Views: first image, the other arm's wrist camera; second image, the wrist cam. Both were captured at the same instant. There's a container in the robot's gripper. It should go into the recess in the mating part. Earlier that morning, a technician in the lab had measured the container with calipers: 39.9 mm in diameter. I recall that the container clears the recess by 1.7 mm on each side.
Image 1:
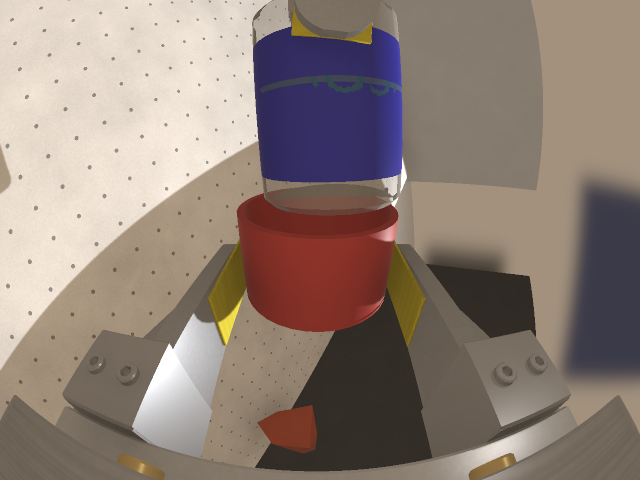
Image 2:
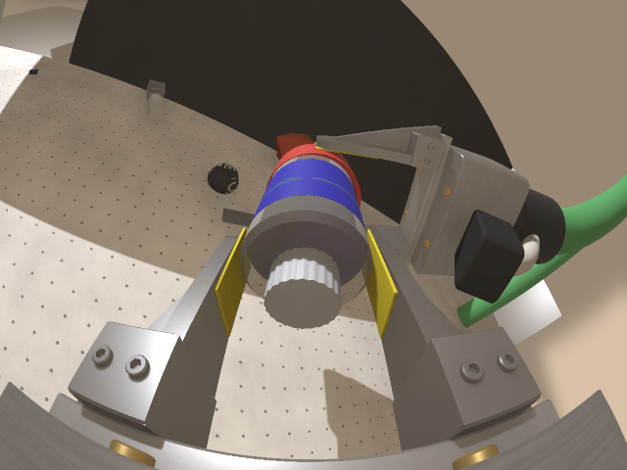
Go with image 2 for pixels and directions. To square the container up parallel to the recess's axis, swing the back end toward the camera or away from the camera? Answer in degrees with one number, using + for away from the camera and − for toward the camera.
-4
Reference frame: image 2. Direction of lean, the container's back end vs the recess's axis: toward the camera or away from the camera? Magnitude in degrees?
away, 4°
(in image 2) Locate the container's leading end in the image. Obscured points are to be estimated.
[311, 194]
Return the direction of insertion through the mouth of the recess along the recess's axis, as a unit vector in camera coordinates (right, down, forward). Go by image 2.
[0.01, -0.54, 0.84]
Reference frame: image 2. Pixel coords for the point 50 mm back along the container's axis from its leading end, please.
[305, 263]
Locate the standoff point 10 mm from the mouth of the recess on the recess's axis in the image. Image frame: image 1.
[318, 172]
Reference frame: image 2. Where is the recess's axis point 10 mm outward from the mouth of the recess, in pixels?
[312, 209]
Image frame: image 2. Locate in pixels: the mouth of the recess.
[312, 200]
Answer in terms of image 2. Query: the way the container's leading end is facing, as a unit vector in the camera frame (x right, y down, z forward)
[0.04, -0.59, 0.81]
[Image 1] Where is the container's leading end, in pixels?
[332, 196]
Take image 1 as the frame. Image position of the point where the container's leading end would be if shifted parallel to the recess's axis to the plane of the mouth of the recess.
[331, 204]
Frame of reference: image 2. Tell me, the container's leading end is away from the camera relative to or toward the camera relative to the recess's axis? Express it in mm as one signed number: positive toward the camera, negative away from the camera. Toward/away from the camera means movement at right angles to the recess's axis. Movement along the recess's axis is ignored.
4.4
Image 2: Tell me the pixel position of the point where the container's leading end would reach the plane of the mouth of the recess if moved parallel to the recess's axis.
[311, 192]
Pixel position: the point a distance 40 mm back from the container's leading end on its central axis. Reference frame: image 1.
[326, 61]
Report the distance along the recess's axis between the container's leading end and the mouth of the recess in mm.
2.6 mm
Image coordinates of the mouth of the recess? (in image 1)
[317, 205]
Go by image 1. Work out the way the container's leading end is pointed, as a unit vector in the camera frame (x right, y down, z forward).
[0.05, 0.89, 0.44]
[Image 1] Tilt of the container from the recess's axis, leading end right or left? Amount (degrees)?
right, 4°
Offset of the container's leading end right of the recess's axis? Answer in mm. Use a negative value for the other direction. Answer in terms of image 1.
4.2
